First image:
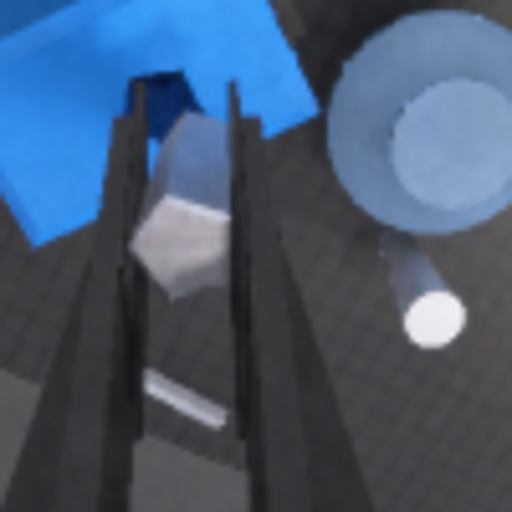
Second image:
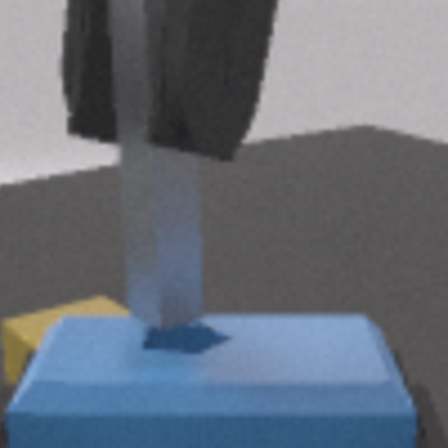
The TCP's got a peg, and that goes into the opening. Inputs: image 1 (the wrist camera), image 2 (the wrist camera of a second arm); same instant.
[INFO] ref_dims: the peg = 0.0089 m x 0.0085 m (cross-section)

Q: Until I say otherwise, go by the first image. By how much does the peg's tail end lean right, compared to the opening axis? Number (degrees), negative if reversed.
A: -3.1
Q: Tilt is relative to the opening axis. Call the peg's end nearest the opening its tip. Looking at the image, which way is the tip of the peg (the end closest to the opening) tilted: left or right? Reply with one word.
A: right
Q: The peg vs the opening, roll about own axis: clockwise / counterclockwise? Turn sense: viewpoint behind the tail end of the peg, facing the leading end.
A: Clockwise
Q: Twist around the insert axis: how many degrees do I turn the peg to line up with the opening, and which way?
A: 25.8°, counterclockwise
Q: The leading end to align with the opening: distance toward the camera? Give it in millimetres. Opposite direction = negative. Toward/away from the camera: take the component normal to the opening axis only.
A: 5
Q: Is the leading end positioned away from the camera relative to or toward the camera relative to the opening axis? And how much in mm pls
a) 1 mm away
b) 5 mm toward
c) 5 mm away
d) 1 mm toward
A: c
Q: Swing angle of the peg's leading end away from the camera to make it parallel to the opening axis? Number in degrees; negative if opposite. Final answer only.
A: -11.6
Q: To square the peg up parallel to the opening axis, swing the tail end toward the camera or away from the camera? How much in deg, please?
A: Away, 11.6°
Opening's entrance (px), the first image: (161, 107)
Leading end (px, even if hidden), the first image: (198, 144)
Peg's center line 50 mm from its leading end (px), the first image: (184, 245)
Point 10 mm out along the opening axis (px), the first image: (163, 135)
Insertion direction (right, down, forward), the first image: [-0.06, -0.28, 0.96]
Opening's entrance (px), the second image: (183, 338)
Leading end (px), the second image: (168, 313)
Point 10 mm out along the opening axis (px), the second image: (182, 253)
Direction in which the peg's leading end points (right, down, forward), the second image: [0.02, 0.87, 0.50]
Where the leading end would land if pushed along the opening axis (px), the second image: (168, 321)
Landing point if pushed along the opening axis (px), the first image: (197, 142)
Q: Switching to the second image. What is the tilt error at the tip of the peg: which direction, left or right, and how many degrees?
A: Right, 1.7°
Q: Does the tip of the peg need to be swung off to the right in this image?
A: No.
